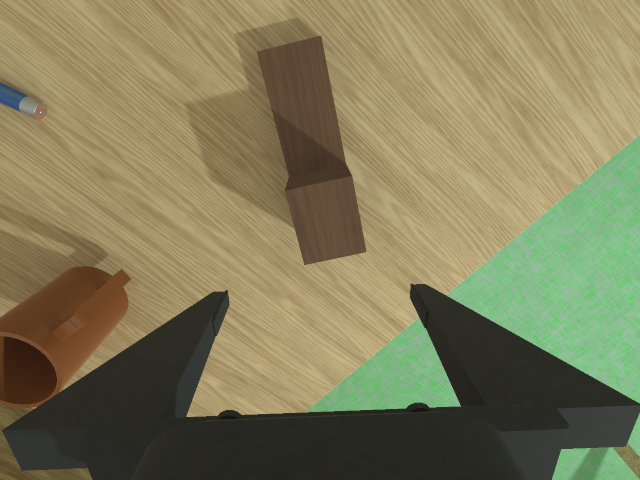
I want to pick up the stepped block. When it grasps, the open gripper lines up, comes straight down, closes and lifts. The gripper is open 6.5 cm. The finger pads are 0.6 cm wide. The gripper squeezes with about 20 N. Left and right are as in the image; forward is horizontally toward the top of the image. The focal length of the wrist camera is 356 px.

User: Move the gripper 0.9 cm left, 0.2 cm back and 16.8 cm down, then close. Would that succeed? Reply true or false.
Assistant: false

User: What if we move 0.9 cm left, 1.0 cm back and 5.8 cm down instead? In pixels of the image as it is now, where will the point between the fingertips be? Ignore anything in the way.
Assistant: (300, 253)

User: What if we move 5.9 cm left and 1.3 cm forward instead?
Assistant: (147, 261)

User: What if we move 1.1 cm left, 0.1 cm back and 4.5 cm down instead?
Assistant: (295, 247)

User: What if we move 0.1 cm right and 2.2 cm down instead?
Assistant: (321, 266)

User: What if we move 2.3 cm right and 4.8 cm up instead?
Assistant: (422, 396)

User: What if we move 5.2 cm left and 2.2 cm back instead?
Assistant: (181, 345)
